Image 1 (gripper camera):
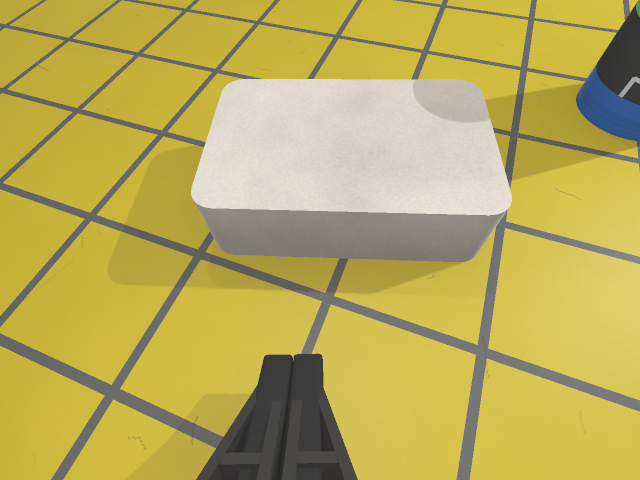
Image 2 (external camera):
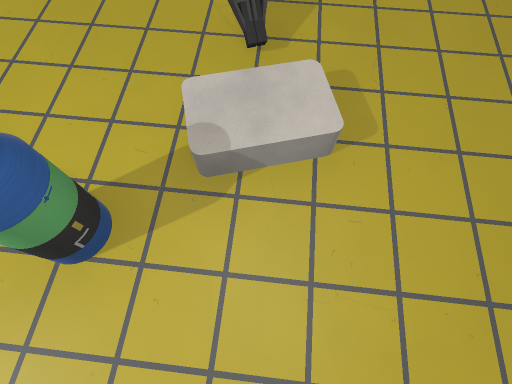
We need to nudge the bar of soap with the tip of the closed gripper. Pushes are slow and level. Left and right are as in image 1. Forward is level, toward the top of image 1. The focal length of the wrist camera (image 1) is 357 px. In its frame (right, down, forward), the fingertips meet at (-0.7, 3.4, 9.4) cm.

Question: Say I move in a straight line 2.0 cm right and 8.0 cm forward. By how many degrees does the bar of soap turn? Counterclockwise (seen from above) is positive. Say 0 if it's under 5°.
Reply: 0
